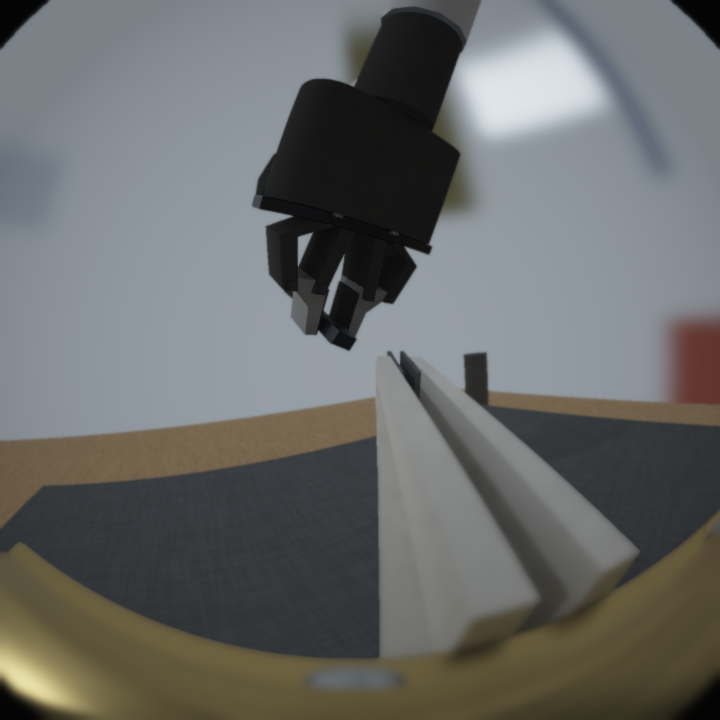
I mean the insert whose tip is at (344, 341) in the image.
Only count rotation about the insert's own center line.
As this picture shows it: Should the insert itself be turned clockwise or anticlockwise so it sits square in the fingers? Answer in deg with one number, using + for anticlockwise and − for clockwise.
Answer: 18
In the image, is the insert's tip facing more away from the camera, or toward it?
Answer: Toward
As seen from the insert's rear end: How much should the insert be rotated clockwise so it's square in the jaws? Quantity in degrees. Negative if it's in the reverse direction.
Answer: 18
